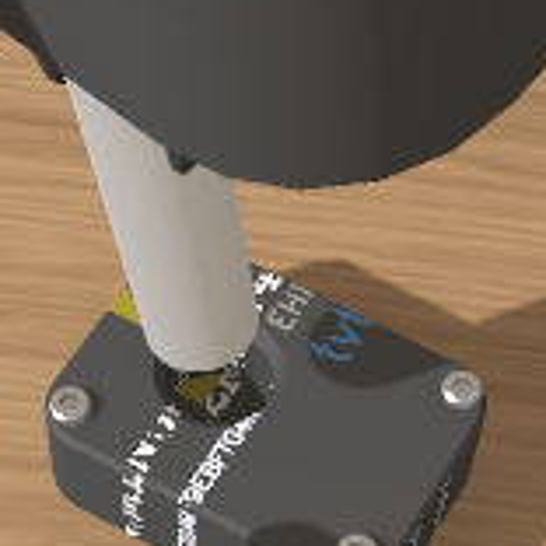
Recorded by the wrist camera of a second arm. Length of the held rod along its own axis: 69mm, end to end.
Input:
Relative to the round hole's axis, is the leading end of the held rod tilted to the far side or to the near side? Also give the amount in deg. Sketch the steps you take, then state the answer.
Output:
Leading end at (201, 321)
30 mm back along its center line: (170, 198)
If it were straight, that would be at (202, 188)
The difference has a component of 8.8 px to the near side
At about 5.9 px/mm, that's 8.8 / 5.9 = 1.5 mm
Its tail end leans asin(1.5 / 30) = 3° that way, so its leading end points to the far side
=> far side, 3°
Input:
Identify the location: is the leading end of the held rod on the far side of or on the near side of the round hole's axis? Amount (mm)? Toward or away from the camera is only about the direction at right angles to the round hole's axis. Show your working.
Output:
Leading end at (201, 321), round hole at (219, 370)
Gap along the axis ≈ 21.1 mm
Pushed straight in, it lands at (201, 399)
Its miss has a component of 28.9 px to the near side
Scale that way ≈ 5.19 px/mm
Offset = 28.9 / 5.19 = 5.6 mm
=> near side, 5.6 mm
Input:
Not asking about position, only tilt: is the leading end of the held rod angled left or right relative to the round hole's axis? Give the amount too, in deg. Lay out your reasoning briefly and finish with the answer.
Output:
Leading end at (201, 321)
30 mm back along its center line: (170, 198)
If it were straight, that would be at (202, 188)
The difference has a component of 32.0 px left
At about 7.38 px/mm, that's 32.0 / 7.38 = 4.3 mm
Its tail end leans asin(4.3 / 30) = 8° that way, so its leading end points right
=> right, 8°
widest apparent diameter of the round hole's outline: 110 px
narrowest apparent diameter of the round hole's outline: 92 px
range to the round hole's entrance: 29.7 cm
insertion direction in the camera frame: [-0.01, 0.41, 0.91]
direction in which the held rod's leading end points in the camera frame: [0.13, 0.36, 0.92]
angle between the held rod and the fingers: 5°
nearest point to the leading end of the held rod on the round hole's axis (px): (221, 291)
